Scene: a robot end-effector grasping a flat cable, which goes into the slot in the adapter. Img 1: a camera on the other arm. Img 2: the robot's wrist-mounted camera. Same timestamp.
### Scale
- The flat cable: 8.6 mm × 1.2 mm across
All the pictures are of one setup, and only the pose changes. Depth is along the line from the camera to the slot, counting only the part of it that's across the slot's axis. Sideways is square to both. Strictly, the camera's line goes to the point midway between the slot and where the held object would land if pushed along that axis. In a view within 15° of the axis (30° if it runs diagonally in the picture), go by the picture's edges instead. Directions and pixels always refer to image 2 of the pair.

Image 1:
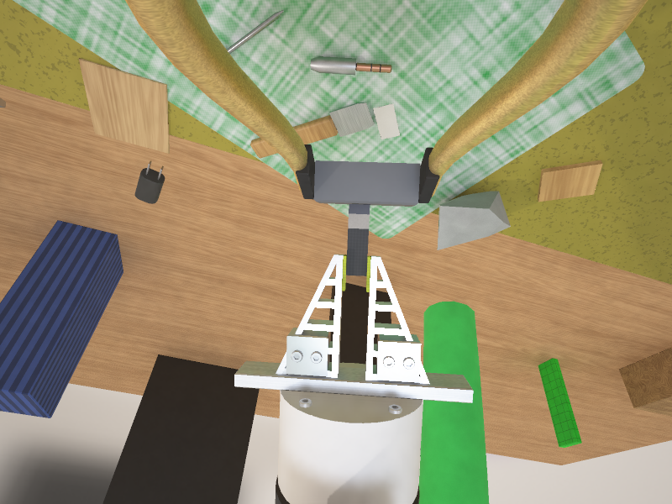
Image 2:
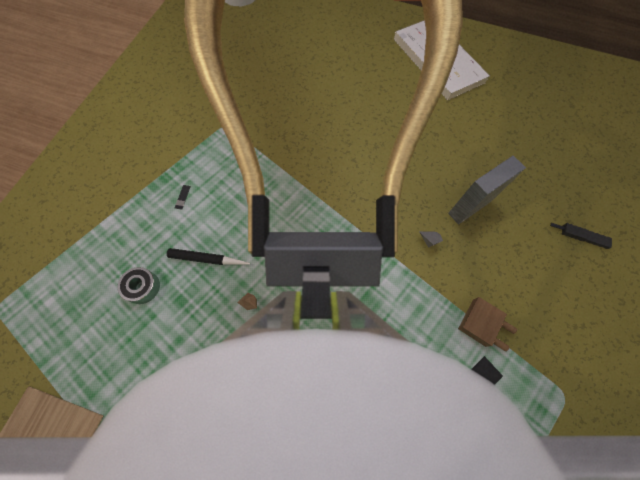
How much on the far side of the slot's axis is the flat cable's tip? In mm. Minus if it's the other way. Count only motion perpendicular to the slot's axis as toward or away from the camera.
0.0
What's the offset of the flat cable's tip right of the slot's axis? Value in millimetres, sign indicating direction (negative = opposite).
0.0
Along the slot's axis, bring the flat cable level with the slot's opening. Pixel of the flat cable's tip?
[316, 268]
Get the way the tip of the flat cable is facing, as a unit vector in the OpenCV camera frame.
[-0.01, -0.36, 0.93]
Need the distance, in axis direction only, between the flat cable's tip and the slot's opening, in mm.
0.2 mm

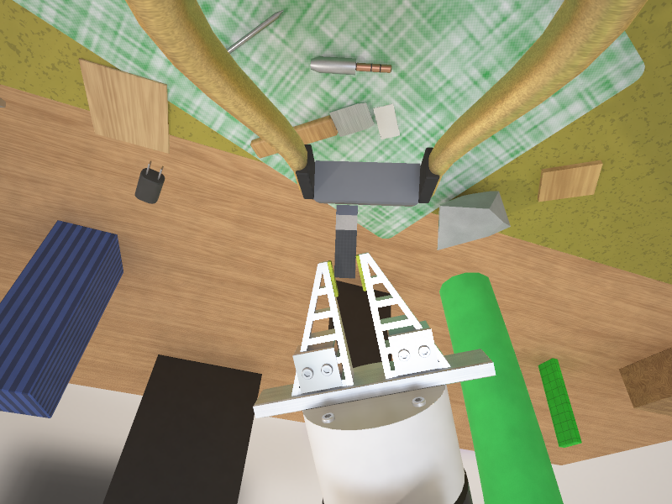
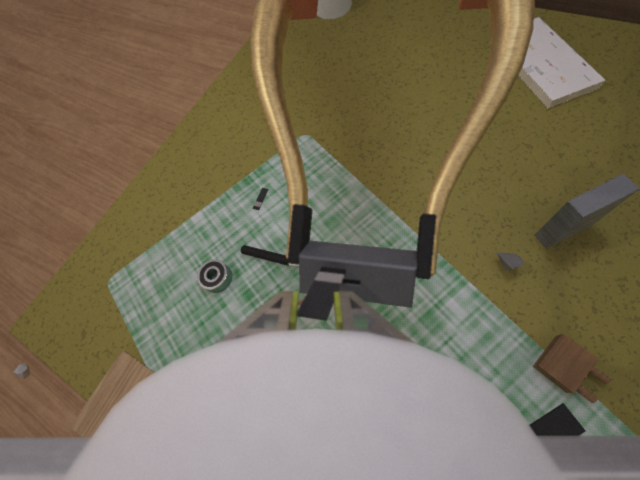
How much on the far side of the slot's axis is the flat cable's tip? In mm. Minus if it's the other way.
-2.7
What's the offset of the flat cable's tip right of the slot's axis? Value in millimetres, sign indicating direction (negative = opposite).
-6.1
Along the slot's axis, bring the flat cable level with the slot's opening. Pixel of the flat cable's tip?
[334, 268]
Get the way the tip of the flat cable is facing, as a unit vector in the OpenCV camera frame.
[0.24, -0.36, 0.90]
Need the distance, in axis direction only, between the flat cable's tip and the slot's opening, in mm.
0.8 mm
